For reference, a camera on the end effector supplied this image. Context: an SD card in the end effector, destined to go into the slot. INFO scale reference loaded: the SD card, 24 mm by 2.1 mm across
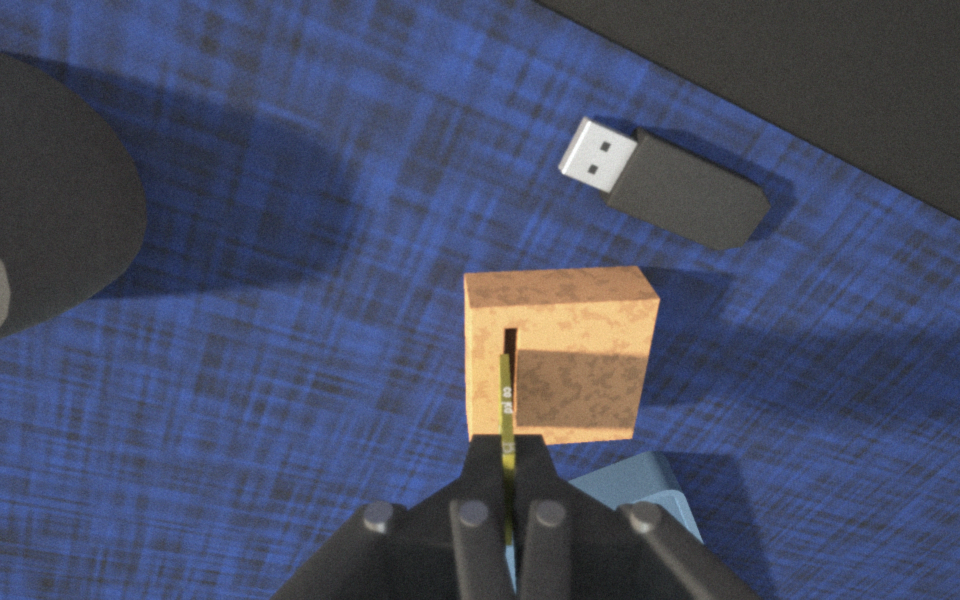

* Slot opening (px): [510, 372]
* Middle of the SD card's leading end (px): [503, 395]
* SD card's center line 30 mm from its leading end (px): [507, 495]
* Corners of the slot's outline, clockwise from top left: [505, 329], [519, 328], [514, 411], [502, 412]
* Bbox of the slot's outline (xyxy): [502, 328, 519, 412]
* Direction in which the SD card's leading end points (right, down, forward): [0.00, -0.48, 0.88]
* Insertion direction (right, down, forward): [-0.10, -0.52, 0.85]
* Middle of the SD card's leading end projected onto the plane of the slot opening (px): [501, 388]
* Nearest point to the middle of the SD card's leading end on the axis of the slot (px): [511, 379]

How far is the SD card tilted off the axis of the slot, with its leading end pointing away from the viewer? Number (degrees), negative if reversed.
4

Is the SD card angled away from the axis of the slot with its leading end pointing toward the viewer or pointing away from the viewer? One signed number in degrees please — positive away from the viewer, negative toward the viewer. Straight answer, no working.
4

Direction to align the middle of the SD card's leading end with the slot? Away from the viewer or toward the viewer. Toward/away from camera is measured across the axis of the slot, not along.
Toward

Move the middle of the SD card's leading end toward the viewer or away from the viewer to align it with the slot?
Toward

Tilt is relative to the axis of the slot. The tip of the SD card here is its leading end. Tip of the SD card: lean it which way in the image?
Left

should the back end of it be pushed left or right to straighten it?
right

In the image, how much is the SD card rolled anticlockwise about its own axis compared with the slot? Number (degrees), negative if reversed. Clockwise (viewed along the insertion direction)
0
